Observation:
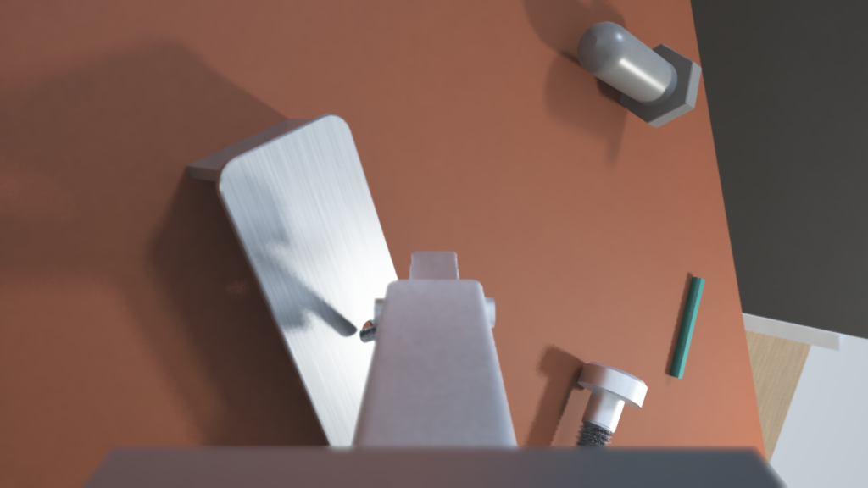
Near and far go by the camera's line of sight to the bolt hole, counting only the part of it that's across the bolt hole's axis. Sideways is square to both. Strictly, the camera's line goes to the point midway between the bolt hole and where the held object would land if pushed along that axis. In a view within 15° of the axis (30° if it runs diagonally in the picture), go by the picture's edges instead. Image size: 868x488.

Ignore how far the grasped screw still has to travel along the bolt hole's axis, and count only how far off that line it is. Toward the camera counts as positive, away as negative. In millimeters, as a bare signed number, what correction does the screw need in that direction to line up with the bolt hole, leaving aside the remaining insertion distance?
-3.1
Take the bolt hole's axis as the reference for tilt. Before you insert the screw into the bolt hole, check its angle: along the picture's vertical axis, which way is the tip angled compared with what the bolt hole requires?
Down
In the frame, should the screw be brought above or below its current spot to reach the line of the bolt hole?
Above
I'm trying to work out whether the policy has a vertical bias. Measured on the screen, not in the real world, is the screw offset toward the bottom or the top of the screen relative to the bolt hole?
Bottom
